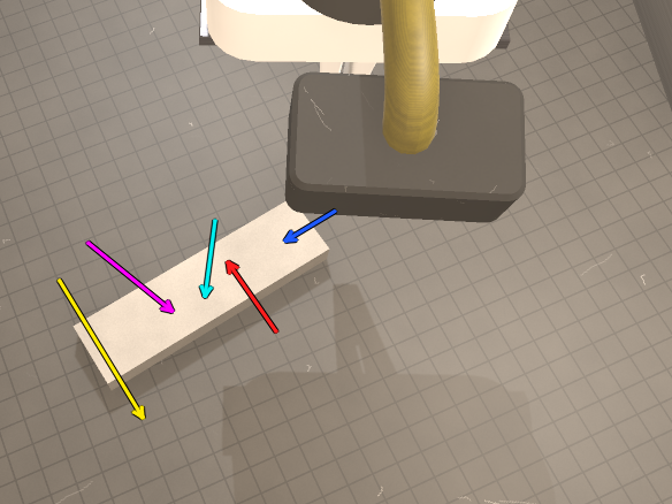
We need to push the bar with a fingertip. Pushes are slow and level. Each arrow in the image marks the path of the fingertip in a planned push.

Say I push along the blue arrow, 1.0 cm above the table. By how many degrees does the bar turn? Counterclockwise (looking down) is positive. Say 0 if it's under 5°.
0
